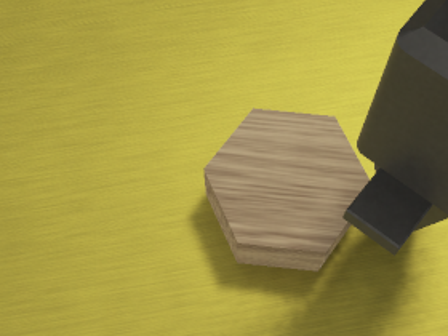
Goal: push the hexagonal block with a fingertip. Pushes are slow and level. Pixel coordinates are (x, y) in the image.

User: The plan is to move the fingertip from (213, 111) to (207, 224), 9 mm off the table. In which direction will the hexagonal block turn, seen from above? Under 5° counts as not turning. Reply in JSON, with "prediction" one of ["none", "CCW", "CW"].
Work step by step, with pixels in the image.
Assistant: In the image, it goes mostly down.
The center of mass is at (285, 190). Projected to the push's height, it's at (284, 194).
The push's line passes left of the center of mass.
Pushing down, left of the center of mass, turns it counterclockwise.
Answer: {"prediction": "CCW"}
